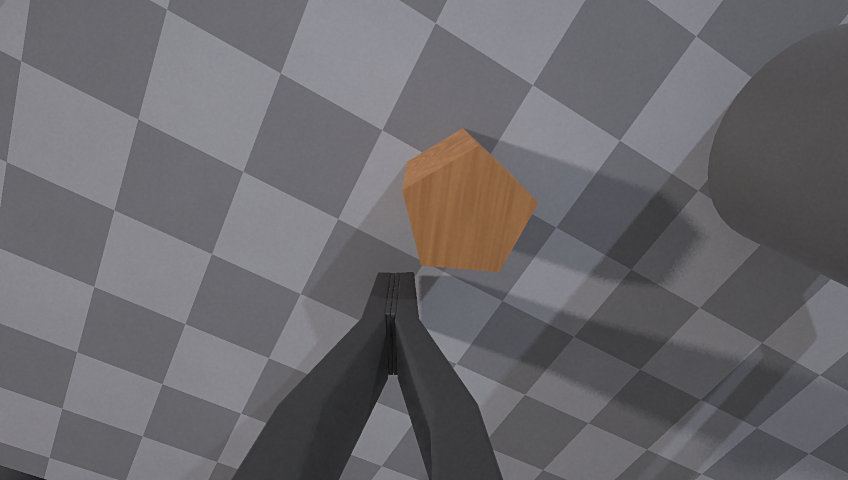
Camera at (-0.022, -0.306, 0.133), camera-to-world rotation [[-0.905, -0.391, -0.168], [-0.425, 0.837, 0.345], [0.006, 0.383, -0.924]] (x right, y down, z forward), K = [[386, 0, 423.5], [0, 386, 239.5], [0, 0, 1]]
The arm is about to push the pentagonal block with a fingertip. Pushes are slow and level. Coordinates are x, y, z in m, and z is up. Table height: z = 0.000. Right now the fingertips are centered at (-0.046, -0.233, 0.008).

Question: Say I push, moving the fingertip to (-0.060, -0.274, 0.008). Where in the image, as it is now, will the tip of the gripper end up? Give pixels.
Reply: (481, 223)

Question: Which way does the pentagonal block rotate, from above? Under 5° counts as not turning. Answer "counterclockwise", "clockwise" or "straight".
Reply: counterclockwise

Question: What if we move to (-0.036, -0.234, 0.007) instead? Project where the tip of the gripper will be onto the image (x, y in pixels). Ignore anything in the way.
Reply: (373, 289)

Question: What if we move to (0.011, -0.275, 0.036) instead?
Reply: (245, 142)
